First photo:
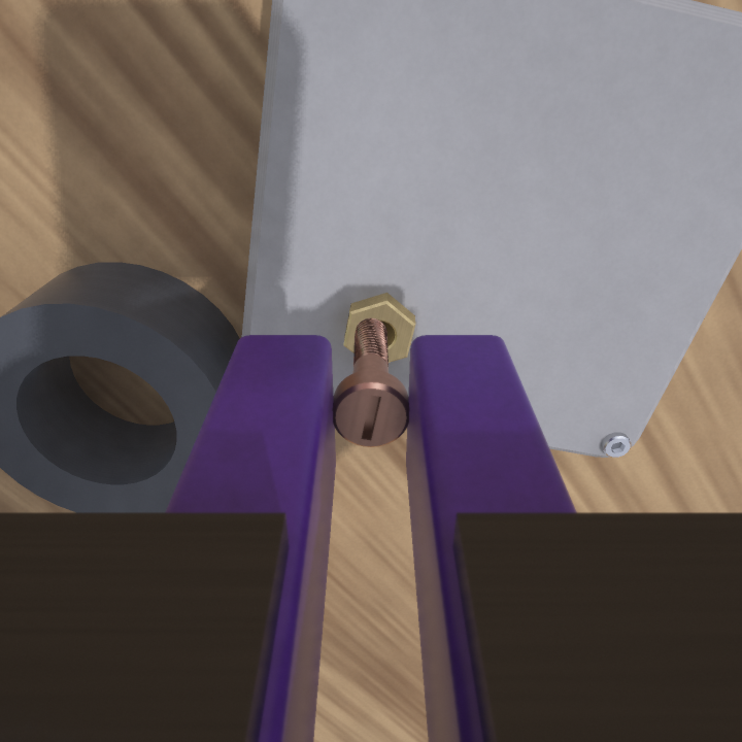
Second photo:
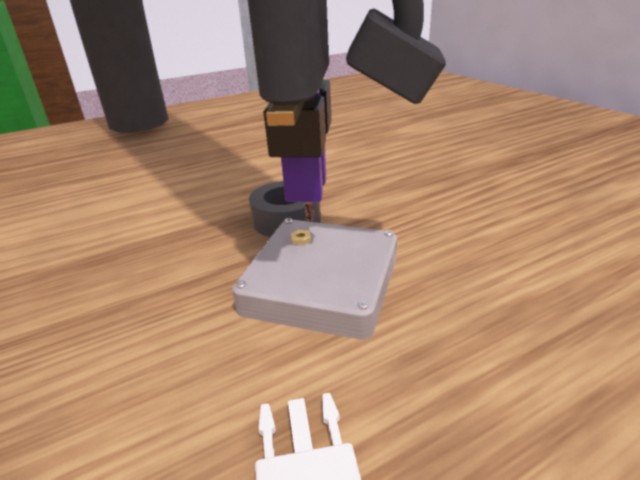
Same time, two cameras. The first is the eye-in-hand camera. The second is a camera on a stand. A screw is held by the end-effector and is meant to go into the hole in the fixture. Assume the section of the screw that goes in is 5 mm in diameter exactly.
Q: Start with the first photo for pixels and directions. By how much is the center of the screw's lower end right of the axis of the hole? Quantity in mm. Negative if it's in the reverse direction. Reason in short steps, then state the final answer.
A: Tip at [370, 331], hole at [379, 336]
Gap along the axis ≈ 10.8 mm
Pushed straight in, it lands at [372, 303]
Its miss has a component of 8.0 px left
Scale that way ≈ 5.77 px/mm
Offset = 8.0 / 5.77 = 1.4 mm
Answer: -1.4

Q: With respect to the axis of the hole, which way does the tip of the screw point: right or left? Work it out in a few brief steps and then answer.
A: Tip at [370, 331]
20 mm back along its center line: [371, 403]
If it were straight, that would be at [366, 403]
The difference has a component of 4.5 px right
At about 8.02 px/mm, that's 4.5 / 8.02 = 0.6 mm
Its back end leans asin(0.6 / 20) = 2° that way, so its tip points left
Answer: left

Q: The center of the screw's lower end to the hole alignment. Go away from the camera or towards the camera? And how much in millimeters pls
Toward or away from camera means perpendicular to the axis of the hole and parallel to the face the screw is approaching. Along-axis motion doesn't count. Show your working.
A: The first photo: tip at [370, 331], hole at [379, 336]
The second photo: tip at [309, 218], hole at [300, 234]
Let g be the gap along the axis, d the offset away from the first photo's camera, and s the offset to the right in the first photo
s ≈ -1.4 mm
In the first photo it looks -0.6 mm out along the axis: 0.45 g + 0.89 d + 0.01 s = -0.6
In the second photo it looks 9.2 mm out along the axis: 0.86 g + 0.12 d - 0.5 s = 9.2
Solving: g = 10.7 mm, d = -6.1 mm
Answer: 6.1 mm away
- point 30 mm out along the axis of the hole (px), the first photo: [375, 439]
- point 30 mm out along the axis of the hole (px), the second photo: [297, 190]
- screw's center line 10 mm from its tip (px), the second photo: [308, 204]
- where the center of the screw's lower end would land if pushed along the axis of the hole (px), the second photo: [310, 233]
